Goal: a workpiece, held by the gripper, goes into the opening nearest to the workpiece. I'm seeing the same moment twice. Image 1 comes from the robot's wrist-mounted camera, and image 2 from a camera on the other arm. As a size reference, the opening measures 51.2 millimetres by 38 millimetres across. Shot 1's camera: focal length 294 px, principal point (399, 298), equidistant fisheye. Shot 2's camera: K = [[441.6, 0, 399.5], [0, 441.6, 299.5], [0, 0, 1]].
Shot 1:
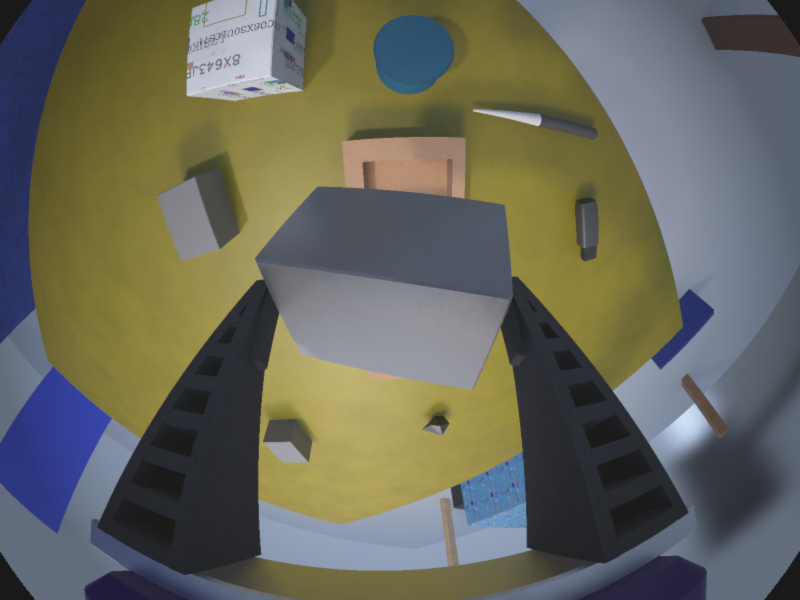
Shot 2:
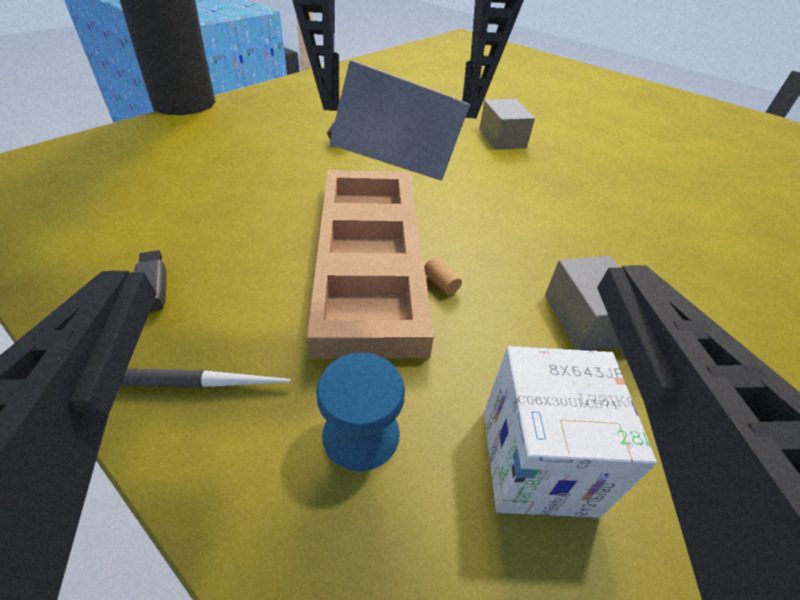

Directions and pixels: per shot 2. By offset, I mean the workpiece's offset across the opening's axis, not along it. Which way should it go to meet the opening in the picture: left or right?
Left
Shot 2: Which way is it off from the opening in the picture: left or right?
Right
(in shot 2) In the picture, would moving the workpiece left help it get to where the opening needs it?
Yes
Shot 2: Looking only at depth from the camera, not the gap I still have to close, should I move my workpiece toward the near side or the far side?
Toward the far side.
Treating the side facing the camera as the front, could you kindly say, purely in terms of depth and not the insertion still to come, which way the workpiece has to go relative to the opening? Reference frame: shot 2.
Toward the back
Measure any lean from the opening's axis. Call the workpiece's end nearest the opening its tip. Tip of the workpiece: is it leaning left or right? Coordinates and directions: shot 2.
Left.
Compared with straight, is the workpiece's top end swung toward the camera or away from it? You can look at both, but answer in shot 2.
The top end is swung away from the camera.
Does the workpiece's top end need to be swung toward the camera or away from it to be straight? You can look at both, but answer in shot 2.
The top end needs to be swung toward the camera.
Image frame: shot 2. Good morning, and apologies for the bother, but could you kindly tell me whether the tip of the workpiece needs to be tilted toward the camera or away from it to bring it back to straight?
Away
